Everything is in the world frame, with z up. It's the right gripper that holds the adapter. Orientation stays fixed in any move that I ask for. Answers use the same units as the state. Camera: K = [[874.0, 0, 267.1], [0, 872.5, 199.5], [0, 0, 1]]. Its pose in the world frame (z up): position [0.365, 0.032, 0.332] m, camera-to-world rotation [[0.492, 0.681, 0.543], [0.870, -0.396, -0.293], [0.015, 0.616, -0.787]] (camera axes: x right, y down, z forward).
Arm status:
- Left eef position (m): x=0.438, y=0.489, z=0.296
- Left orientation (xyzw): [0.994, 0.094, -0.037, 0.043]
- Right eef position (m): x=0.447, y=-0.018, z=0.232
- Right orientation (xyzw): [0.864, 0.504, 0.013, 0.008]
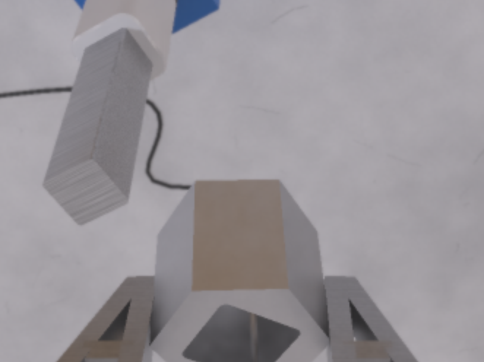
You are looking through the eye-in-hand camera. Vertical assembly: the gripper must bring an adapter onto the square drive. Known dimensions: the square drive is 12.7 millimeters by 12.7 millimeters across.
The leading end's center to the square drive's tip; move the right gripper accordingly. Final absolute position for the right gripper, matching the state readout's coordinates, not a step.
x=0.444, y=-0.052, z=0.203
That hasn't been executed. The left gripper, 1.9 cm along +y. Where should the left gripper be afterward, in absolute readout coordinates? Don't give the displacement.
x=0.438, y=0.508, z=0.296
